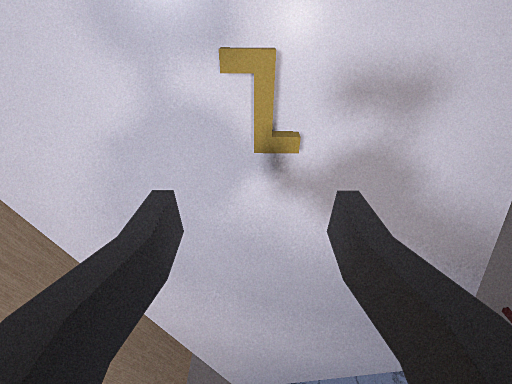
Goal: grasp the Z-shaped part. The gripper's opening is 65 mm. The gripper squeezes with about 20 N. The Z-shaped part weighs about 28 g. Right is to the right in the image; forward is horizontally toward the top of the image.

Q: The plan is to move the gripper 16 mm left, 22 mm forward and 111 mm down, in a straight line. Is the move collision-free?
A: Yes
